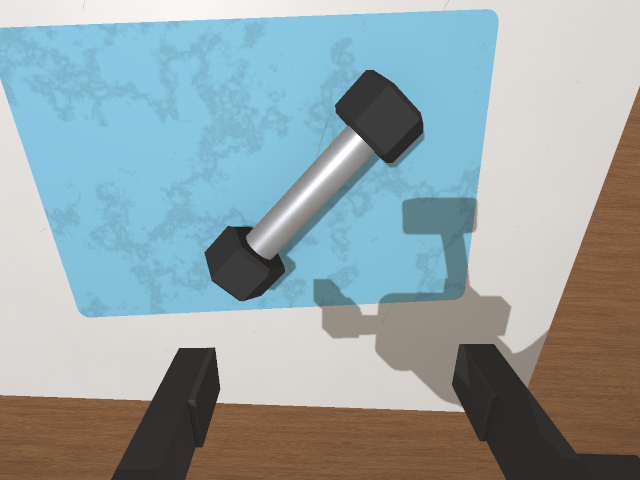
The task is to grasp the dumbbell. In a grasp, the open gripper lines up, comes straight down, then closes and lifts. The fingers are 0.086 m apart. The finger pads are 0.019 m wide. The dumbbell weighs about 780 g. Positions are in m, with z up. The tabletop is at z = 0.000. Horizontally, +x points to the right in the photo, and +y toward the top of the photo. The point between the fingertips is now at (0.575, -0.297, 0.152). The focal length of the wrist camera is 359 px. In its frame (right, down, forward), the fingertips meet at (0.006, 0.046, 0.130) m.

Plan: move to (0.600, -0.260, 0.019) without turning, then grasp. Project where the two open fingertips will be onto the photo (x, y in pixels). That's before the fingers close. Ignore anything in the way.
(297, 184) and (425, 184)

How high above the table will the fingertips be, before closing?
0.019 m

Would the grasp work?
No.
